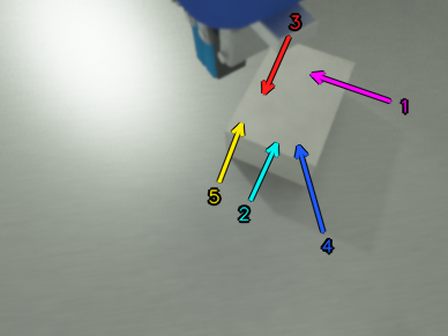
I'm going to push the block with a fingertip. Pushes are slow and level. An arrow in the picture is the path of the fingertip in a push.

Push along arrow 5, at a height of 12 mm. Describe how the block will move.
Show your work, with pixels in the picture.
The push goes from [219, 181] to [241, 124].
In the picture, it goes mostly up.
The center of mass is at [290, 108]. Projected to the push's height, it's at [289, 112].
The push's line passes left of the center of mass.
Pushing up, left of the center of mass, turns it clockwise.
Answer: It slides, and turns clockwise by about 25° (seen from above).
